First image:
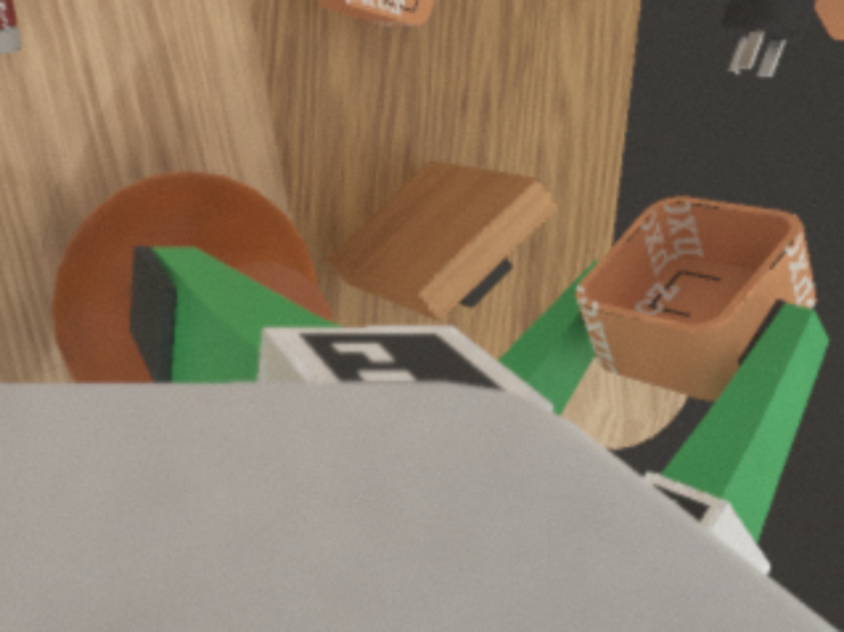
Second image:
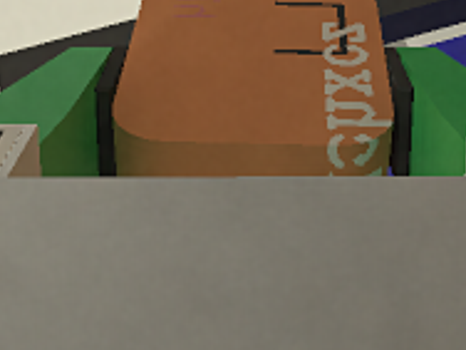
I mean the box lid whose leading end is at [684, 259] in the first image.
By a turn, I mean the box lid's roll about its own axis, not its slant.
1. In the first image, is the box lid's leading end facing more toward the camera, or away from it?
Toward

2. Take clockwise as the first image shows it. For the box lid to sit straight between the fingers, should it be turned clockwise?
Yes

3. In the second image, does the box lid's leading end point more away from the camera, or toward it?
Away

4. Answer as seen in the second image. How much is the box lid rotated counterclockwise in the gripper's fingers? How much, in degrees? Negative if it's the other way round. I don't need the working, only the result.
-2
